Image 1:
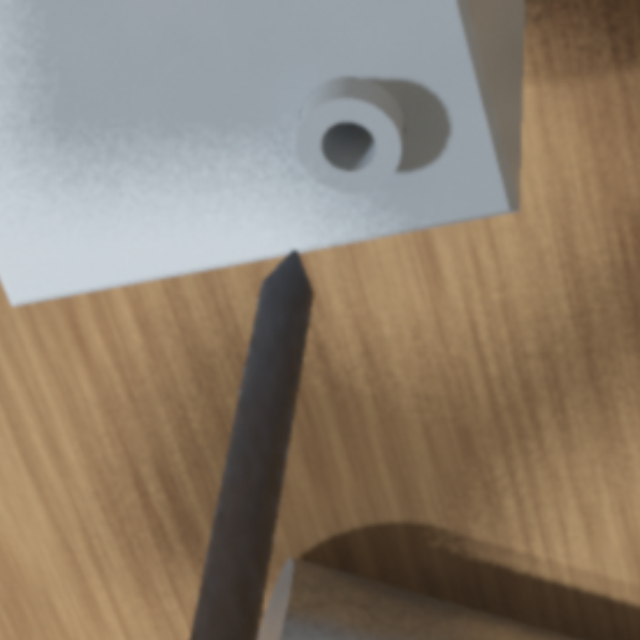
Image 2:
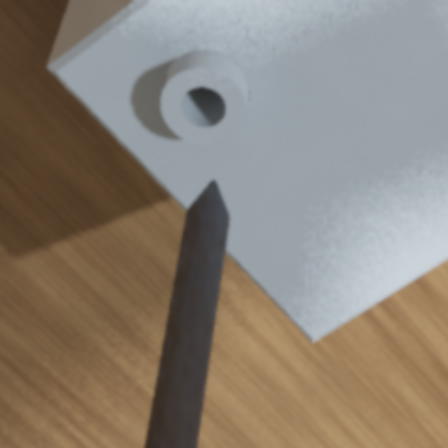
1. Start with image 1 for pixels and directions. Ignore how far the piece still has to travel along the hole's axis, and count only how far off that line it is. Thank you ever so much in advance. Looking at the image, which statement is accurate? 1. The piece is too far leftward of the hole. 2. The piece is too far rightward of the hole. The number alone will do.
1
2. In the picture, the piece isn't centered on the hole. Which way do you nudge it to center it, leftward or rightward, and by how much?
Rightward, 2.2 mm
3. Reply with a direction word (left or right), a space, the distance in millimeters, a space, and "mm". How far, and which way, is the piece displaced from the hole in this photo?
left 2.2 mm
